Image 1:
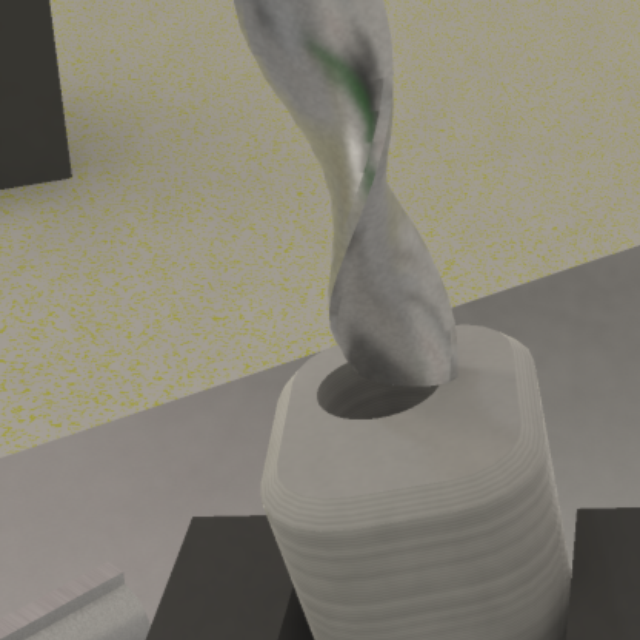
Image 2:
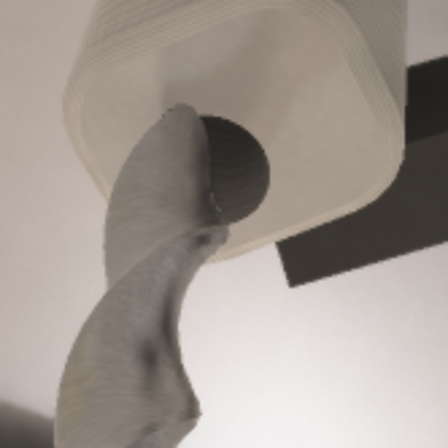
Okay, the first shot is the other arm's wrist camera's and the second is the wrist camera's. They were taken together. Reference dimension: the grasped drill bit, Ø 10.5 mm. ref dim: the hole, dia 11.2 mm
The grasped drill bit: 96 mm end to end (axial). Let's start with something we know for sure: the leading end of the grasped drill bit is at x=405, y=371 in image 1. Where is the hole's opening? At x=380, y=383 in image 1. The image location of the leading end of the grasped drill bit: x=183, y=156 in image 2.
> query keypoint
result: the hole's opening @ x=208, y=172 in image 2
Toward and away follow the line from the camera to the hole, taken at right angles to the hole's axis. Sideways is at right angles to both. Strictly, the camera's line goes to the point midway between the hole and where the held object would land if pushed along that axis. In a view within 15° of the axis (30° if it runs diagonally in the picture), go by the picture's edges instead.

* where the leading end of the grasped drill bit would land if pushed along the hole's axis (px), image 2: x=183, y=156
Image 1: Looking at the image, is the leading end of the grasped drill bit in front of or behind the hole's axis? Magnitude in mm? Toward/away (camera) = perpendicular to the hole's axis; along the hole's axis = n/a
0.9 mm behind
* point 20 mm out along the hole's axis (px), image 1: x=322, y=176
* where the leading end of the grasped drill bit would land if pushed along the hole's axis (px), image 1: x=406, y=372
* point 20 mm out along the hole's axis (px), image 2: x=185, y=288
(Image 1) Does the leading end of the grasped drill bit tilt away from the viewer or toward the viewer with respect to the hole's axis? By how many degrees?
0°
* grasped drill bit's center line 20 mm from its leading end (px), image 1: x=352, y=165
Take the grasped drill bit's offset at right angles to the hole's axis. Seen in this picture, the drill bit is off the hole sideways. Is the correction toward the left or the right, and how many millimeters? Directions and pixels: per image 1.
Toward the left, 2.5 mm
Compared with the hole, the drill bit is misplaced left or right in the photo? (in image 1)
Right
